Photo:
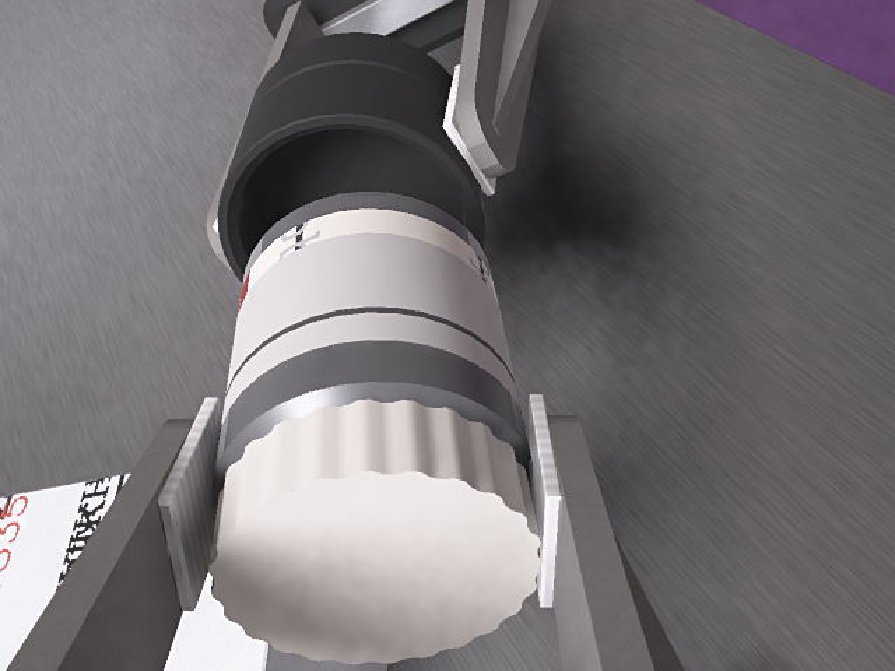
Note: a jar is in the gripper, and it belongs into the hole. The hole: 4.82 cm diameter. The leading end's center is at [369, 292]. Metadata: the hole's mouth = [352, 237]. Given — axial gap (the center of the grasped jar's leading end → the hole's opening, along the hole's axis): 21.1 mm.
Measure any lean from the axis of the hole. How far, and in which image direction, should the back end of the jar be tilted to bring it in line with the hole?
4° to the left

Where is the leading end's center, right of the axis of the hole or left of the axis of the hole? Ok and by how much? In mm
right, 4.3 mm

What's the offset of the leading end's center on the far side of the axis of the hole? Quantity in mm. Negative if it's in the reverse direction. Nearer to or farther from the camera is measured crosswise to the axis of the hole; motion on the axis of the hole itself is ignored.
-2.3

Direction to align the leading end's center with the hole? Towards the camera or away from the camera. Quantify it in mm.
away, 2.3 mm

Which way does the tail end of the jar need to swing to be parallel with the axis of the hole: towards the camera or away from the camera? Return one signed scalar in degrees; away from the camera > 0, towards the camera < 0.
1

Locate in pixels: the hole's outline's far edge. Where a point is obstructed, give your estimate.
[345, 324]

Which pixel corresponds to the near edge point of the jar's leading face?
[379, 195]

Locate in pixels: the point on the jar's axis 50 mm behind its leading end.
[376, 501]

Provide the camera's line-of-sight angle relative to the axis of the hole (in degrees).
35 degrees

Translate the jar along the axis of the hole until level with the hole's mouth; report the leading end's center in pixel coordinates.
[374, 230]
